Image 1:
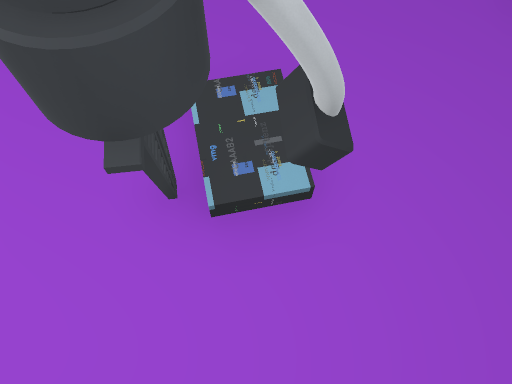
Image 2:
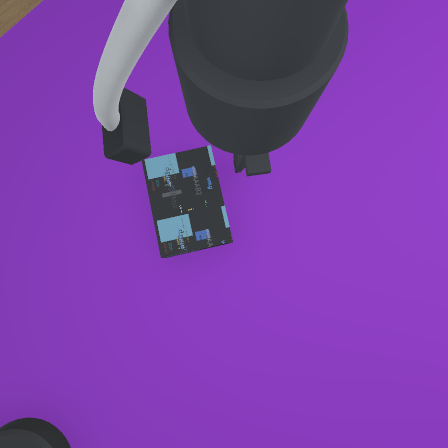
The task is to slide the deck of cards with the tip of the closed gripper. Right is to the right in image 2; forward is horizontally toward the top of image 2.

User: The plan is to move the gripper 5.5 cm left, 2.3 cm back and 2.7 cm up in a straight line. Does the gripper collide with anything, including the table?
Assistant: Yes.
